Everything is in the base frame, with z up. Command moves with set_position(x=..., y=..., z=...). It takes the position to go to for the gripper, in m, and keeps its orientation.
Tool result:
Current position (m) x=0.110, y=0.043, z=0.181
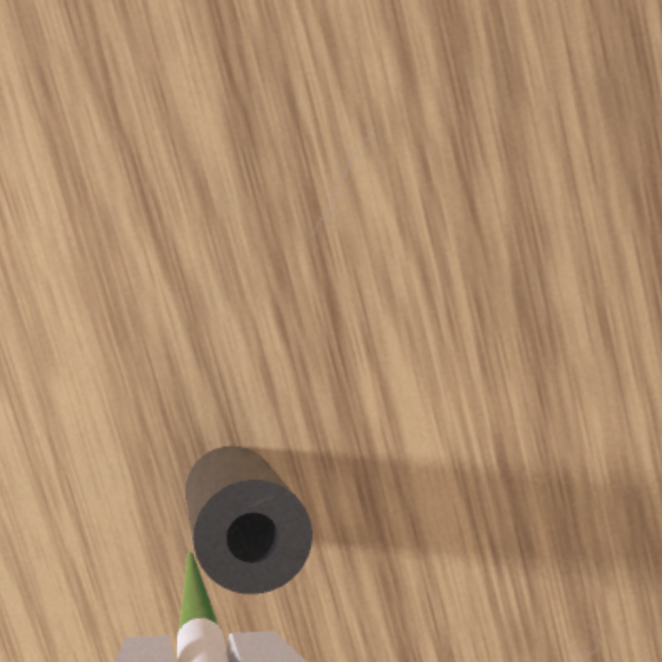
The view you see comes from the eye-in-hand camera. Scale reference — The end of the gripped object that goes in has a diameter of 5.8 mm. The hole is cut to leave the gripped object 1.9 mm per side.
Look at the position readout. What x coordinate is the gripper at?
0.110 m
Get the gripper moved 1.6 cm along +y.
set_position(x=0.110, y=0.059, z=0.181)
